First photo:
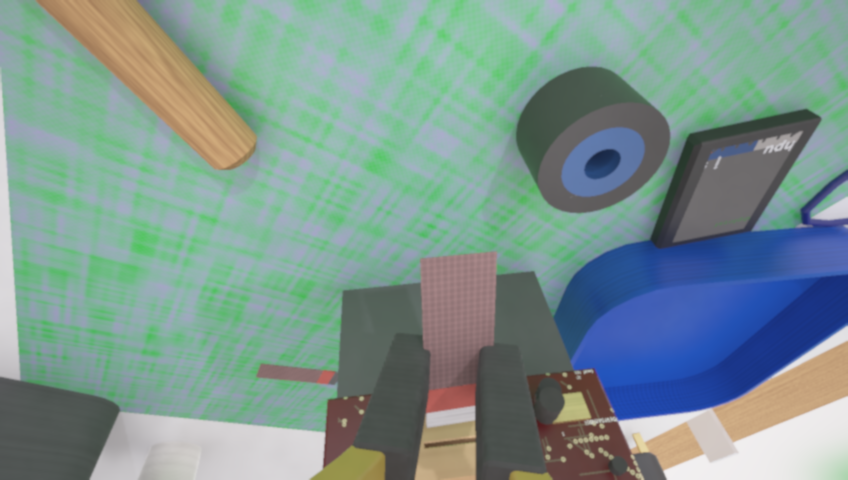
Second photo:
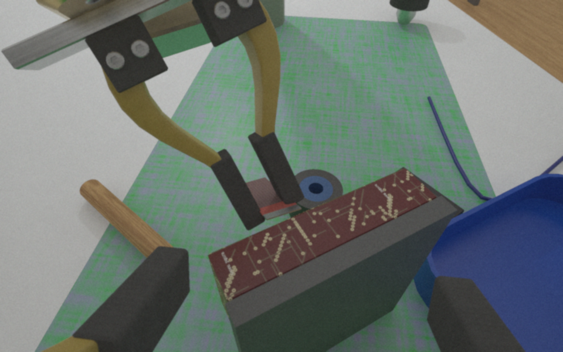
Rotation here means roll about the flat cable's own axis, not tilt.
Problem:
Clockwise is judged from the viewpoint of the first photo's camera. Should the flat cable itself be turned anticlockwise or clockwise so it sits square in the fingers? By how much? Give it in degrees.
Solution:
Clockwise, 17°
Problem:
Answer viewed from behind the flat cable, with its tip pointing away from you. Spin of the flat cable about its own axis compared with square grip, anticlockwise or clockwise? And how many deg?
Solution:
Anticlockwise, 17°
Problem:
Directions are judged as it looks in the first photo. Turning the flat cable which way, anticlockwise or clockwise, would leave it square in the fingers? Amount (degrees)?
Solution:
Clockwise, 17°
